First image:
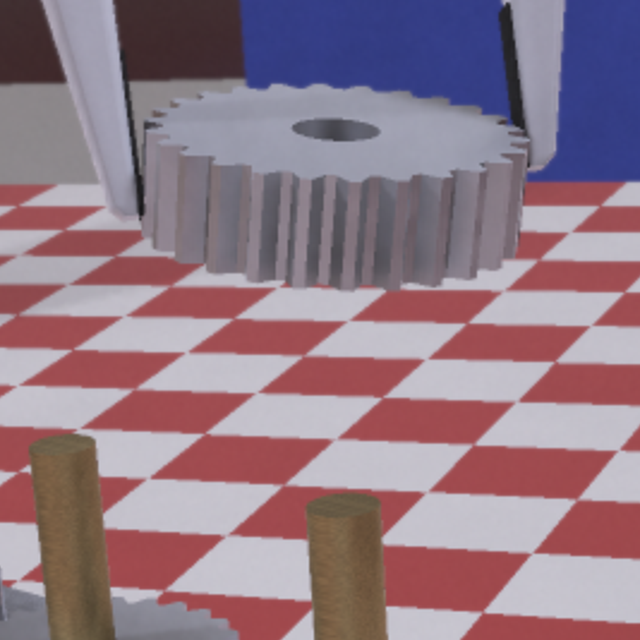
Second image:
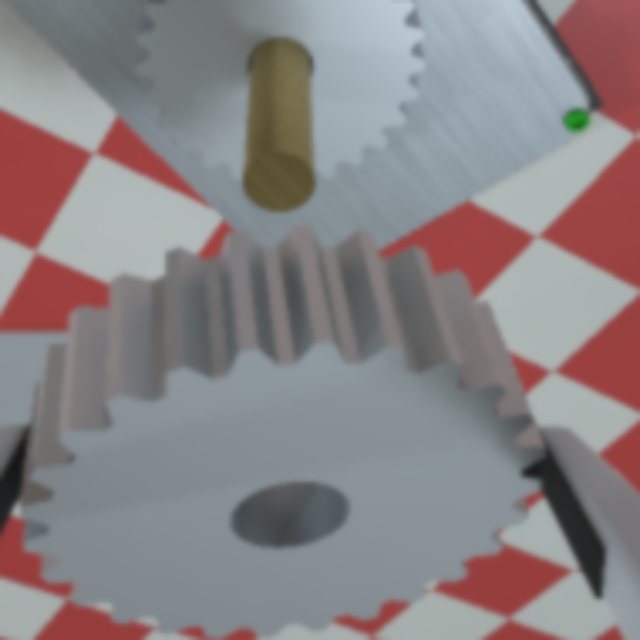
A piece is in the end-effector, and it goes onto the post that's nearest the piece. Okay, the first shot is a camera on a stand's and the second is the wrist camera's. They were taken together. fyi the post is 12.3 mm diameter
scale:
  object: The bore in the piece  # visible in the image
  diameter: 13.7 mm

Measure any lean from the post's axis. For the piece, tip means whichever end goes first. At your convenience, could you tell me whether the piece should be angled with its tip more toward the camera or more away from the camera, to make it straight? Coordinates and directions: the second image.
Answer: Away
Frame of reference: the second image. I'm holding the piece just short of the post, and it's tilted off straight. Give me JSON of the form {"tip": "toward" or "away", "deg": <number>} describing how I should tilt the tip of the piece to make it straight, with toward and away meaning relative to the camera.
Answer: {"tip": "away", "deg": 4}
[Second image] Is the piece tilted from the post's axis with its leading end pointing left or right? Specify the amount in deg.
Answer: Left, 7 deg
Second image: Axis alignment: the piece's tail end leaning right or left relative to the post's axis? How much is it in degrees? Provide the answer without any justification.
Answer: Right, 7 deg
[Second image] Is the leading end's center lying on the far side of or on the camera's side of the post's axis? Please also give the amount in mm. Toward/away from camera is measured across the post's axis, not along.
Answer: Far side, 1.6 mm
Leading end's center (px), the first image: (328, 233)
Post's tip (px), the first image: (343, 505)
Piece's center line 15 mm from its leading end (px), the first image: (335, 137)
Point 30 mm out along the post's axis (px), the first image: (332, 325)
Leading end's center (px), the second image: (275, 398)
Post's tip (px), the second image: (278, 182)
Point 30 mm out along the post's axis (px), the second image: (277, 307)
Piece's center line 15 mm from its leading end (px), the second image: (289, 506)
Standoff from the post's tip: 45.0 mm
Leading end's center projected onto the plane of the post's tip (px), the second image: (278, 190)
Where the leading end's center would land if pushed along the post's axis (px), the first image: (344, 508)
